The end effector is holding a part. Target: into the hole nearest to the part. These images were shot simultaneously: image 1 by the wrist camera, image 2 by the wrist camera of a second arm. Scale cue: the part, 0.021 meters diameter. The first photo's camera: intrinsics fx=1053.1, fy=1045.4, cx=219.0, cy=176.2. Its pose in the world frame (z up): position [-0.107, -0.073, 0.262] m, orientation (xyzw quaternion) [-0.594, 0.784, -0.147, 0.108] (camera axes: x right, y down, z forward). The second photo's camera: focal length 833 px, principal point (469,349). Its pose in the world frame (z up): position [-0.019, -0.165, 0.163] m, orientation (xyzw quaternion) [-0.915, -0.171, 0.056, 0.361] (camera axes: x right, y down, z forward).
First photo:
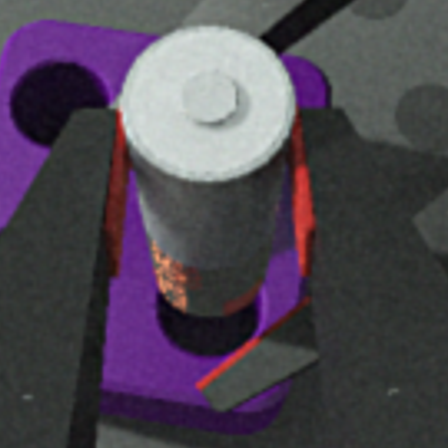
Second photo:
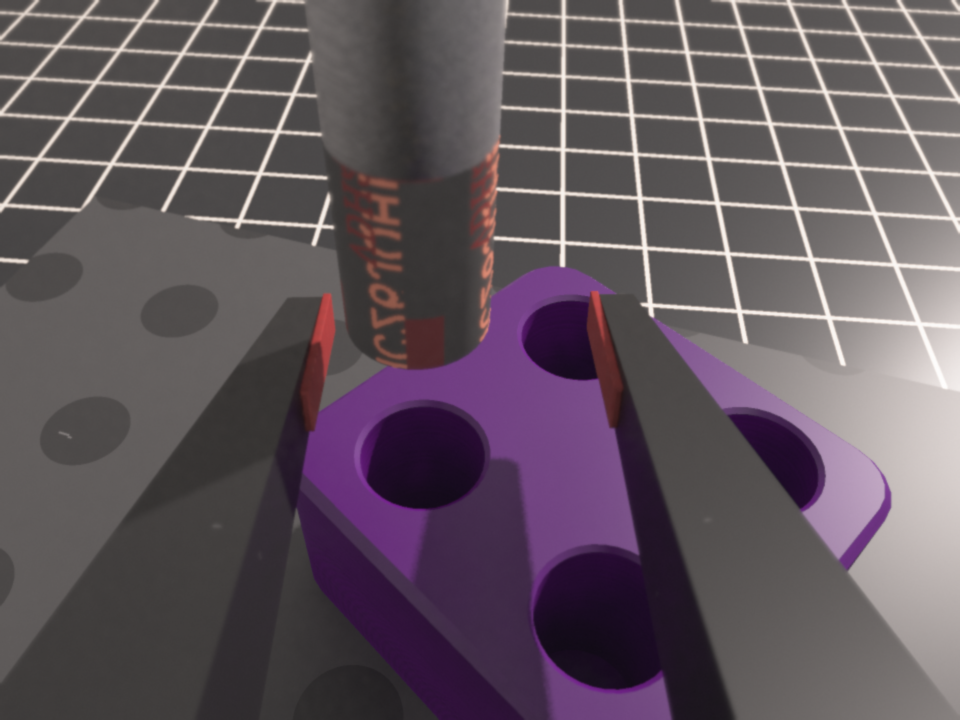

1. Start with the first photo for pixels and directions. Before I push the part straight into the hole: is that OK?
Yes. It's lined up and straight, so push it straight in.
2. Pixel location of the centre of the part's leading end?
(210,261)
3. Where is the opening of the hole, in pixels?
(211,305)
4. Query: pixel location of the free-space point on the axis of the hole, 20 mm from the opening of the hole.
(211,280)
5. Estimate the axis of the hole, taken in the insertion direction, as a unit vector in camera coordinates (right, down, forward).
[-0.01, 0.36, 0.93]
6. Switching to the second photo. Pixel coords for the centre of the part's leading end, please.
(417,318)
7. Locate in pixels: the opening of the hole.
(422,452)
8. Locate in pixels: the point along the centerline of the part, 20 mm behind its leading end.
(413,207)
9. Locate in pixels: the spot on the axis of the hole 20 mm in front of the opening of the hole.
(419,377)
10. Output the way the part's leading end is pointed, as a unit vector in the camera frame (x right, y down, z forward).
[-0.02, 0.68, 0.73]
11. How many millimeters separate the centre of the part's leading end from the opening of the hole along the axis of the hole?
33.2 mm
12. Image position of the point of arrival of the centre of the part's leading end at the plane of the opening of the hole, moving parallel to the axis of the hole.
(422,452)
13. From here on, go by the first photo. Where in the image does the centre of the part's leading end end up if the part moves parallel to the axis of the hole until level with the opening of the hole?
(211,305)
